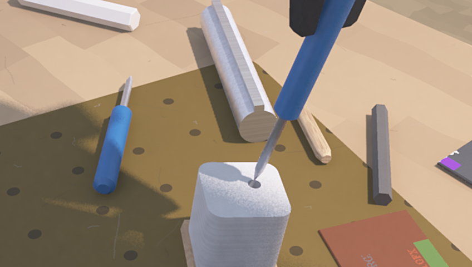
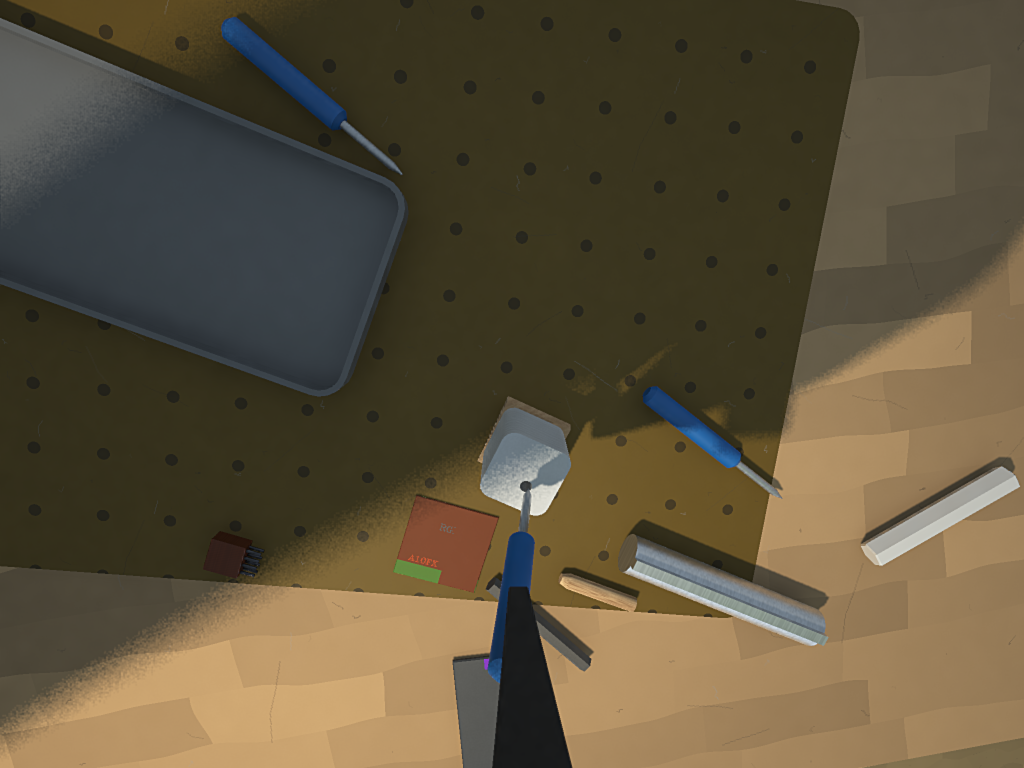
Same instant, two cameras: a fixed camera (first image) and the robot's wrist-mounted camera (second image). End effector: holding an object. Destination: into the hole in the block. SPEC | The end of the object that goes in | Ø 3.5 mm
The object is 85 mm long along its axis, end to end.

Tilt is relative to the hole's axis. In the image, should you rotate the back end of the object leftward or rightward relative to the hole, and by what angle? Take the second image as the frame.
Rightward, 6.7°
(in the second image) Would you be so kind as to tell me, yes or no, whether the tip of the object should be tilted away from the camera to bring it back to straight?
Yes
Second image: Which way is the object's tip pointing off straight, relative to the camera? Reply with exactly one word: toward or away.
toward
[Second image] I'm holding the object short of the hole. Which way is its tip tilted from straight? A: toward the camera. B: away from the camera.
A
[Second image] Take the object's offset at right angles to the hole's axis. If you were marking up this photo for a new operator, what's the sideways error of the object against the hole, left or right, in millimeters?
Right, 1 mm
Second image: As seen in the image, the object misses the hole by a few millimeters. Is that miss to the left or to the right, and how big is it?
To the right, 1 mm
